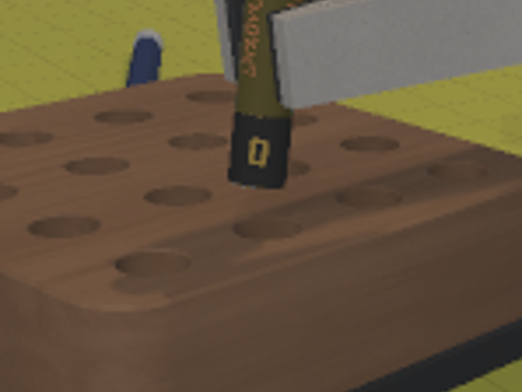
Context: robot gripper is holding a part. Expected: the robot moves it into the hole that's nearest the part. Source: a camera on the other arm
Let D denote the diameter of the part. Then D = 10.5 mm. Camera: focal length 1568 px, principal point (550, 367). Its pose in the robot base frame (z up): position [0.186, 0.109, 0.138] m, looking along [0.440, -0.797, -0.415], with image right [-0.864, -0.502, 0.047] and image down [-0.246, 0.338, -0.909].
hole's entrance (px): (268, 227)
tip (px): (256, 184)
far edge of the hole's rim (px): (267, 216)
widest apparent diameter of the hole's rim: 70 px
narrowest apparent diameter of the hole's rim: 23 px
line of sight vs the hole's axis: 70°
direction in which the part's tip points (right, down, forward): [-0.15, 0.95, 0.27]
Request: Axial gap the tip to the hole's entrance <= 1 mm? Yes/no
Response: no
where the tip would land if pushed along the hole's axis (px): (258, 233)
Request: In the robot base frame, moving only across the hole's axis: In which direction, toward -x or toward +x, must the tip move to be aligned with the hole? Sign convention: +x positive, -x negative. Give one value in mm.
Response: 0.7
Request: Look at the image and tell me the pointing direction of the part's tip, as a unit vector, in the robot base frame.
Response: [0.01, 0.18, -0.98]
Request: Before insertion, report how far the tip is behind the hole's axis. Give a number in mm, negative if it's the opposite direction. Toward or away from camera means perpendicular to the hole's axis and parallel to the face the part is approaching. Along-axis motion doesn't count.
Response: -3.2
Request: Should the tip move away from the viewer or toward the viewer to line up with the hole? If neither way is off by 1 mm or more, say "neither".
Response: away
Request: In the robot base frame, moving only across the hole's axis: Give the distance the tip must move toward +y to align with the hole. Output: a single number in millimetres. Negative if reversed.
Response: -3.6
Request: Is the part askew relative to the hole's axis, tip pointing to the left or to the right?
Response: left
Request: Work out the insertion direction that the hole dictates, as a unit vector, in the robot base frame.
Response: [0.00, 0.00, -1.00]
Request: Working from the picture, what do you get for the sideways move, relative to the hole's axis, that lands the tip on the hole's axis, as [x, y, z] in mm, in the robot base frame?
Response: [0.7, -3.6, 0.0]
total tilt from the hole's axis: 11°
